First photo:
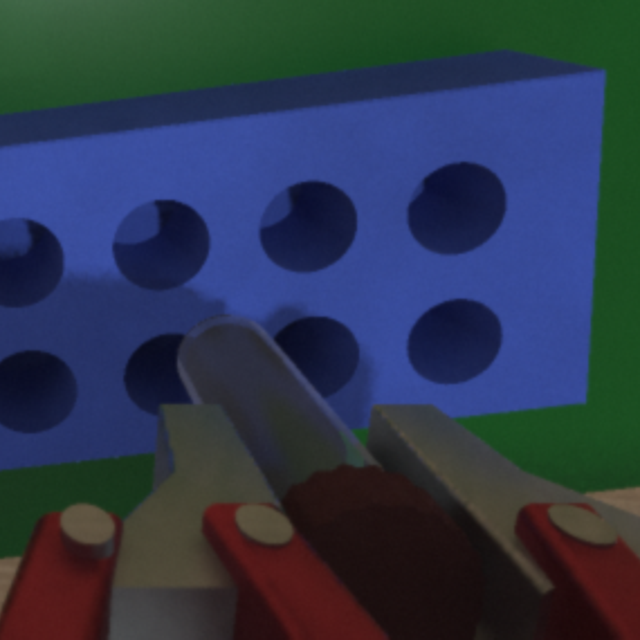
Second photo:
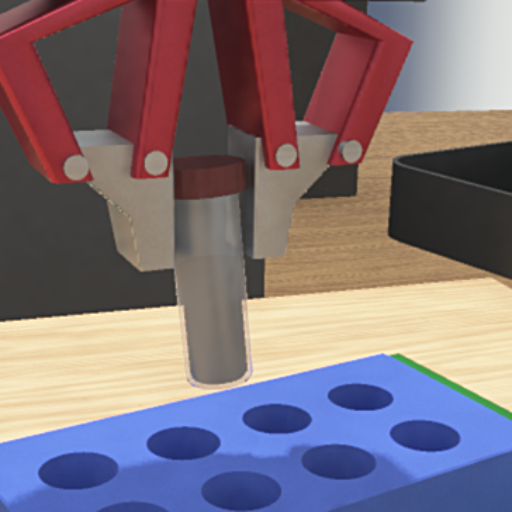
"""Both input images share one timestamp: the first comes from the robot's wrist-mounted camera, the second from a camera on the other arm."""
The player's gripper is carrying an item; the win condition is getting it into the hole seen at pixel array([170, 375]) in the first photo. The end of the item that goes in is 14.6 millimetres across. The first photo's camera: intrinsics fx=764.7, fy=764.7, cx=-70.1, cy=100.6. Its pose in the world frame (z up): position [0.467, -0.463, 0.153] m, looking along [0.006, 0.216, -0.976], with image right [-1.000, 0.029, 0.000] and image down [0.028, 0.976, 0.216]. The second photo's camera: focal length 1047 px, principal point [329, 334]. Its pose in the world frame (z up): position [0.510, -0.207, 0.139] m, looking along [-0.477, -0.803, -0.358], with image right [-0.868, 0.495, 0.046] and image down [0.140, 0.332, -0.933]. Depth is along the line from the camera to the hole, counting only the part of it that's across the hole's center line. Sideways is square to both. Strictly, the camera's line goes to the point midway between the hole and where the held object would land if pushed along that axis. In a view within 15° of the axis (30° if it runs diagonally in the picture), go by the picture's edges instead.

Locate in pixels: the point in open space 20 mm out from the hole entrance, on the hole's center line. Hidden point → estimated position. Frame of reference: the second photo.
[242, 404]
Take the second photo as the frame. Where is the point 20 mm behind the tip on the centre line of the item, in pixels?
[211, 290]
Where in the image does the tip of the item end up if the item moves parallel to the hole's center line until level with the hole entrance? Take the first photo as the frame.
[183, 298]
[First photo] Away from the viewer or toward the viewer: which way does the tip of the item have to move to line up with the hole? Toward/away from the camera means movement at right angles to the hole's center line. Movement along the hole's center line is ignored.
away
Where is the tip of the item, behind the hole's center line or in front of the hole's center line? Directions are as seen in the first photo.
in front
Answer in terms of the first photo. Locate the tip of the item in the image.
[224, 357]
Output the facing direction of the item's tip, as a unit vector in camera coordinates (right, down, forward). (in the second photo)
[0.06, 0.95, 0.32]
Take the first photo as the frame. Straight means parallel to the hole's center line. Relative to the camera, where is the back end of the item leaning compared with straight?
Toward the camera
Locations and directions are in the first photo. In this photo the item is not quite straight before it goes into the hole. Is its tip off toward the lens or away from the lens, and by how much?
Away from the lens, 6°
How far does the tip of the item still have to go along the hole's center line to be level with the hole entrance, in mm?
19.4 mm
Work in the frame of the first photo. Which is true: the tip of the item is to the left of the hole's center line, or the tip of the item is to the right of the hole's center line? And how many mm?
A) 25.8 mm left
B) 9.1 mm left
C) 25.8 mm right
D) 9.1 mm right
D
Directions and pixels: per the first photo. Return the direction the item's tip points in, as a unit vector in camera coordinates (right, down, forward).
[0.07, -0.13, 0.99]
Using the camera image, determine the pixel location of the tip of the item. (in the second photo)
[219, 378]
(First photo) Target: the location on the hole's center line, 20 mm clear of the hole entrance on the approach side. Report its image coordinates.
[210, 448]
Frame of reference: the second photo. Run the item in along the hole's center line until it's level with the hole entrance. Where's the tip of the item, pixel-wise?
[219, 457]
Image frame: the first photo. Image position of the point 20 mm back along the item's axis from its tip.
[273, 430]
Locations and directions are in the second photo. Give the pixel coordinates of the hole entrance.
[241, 490]
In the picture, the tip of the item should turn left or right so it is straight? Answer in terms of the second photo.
left
